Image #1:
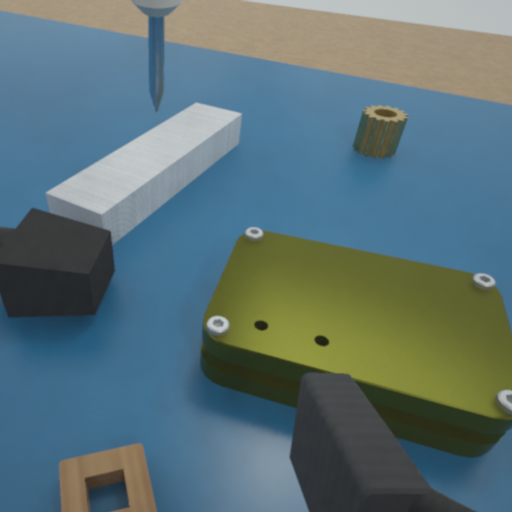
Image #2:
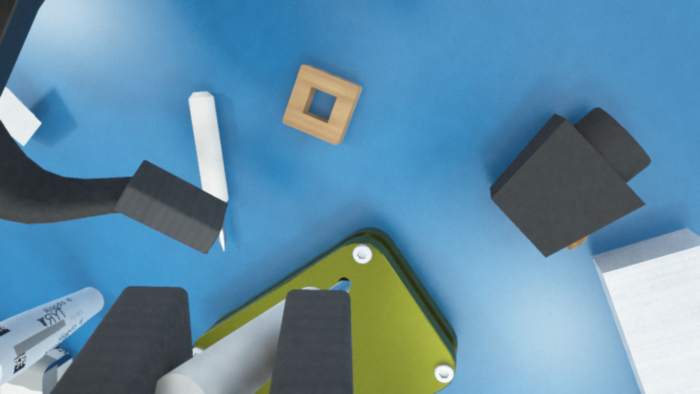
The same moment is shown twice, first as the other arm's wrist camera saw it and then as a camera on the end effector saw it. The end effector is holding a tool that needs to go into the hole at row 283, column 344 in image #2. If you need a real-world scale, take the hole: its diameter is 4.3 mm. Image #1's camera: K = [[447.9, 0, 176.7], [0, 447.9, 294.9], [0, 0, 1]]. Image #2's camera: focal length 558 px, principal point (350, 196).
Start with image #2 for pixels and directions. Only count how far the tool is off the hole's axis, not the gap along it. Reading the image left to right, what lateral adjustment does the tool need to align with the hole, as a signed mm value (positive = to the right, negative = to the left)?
-16.3 mm
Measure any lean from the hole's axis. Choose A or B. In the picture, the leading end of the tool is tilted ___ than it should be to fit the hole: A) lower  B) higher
A
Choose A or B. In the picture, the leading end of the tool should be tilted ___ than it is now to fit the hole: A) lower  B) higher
B
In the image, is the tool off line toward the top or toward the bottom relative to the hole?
Toward the top
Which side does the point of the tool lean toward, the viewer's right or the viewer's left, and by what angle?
The viewer's right, 8°
